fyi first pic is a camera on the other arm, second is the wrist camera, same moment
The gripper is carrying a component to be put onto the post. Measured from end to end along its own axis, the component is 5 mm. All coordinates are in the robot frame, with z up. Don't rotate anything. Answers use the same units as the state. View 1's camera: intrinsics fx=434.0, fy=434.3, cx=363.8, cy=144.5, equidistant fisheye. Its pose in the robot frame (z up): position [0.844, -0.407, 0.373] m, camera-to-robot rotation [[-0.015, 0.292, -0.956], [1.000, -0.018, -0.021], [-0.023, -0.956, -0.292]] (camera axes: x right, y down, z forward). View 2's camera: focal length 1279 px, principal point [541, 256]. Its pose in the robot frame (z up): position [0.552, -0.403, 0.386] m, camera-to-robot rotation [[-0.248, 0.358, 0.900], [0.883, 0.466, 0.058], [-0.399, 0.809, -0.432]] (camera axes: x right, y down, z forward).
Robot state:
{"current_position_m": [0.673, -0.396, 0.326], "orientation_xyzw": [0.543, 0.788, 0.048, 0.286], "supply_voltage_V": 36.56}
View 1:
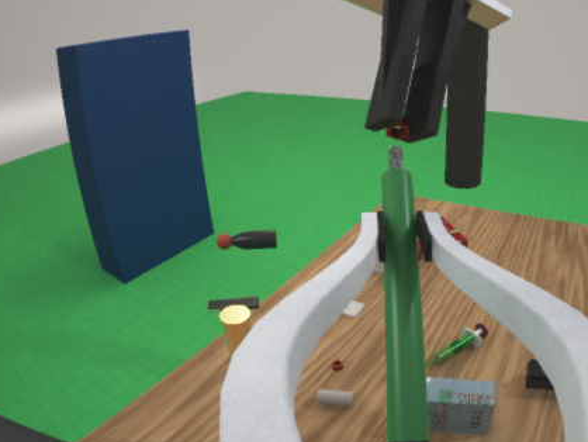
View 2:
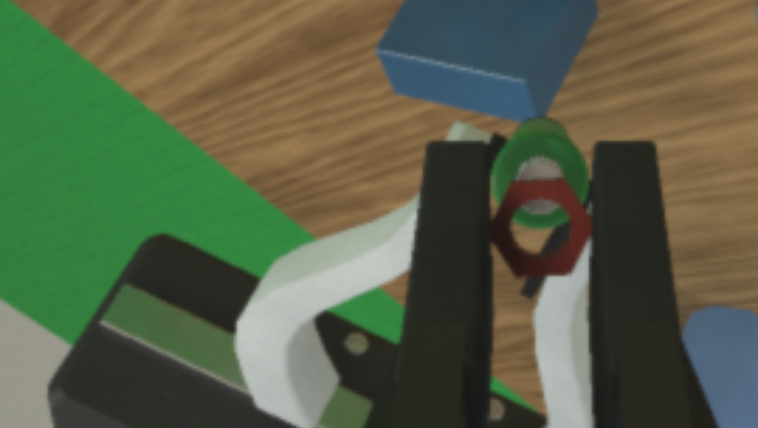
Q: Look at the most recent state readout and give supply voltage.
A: 36.56 V
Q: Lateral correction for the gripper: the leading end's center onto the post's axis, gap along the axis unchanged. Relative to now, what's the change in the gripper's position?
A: [-0.002, -0.002, -0.002]
